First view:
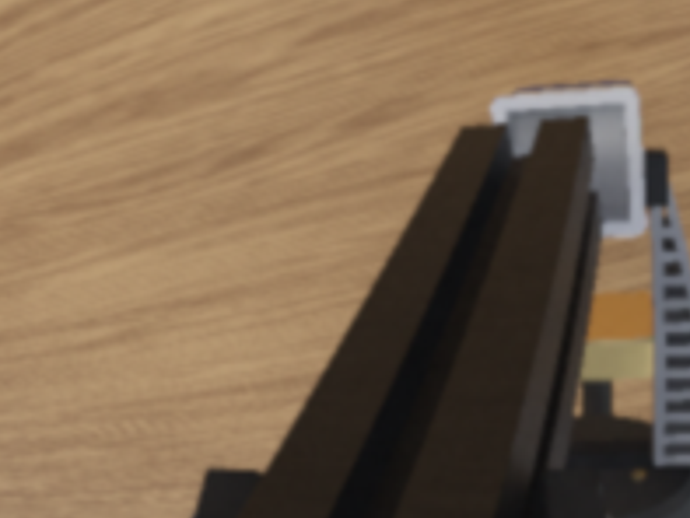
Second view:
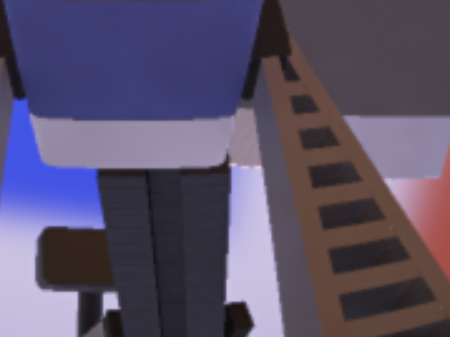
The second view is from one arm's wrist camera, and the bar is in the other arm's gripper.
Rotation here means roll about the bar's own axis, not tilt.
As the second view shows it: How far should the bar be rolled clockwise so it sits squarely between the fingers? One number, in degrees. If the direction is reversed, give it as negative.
-12
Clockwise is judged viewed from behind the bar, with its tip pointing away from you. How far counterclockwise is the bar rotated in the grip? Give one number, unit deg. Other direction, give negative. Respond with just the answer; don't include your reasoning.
12
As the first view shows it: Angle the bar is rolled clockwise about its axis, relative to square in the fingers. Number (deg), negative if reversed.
-12
